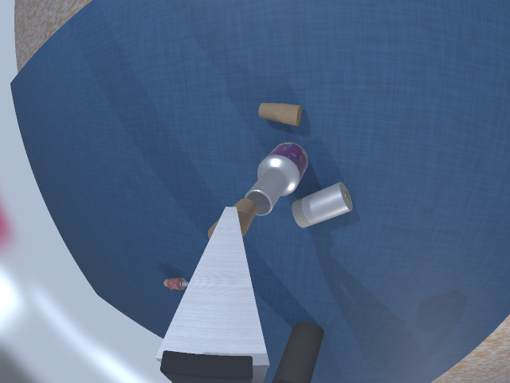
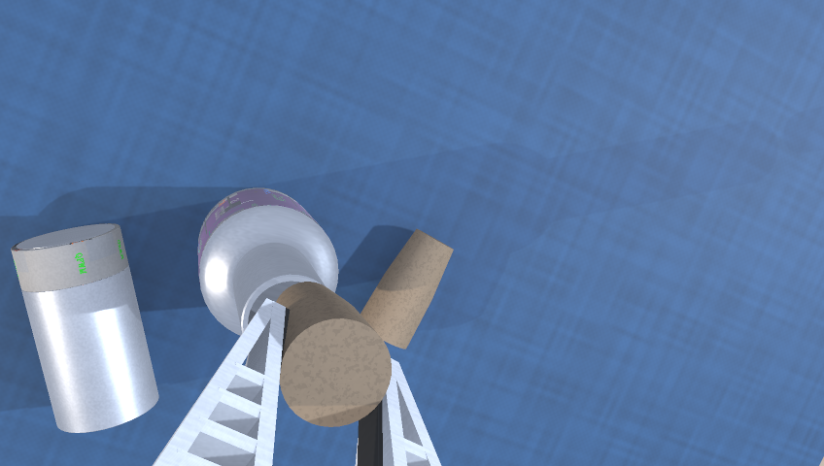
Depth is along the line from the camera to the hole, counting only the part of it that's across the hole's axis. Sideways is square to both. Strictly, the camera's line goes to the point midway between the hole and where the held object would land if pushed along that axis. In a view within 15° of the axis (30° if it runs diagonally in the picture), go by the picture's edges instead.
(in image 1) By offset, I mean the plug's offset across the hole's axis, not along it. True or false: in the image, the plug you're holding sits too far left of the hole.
True
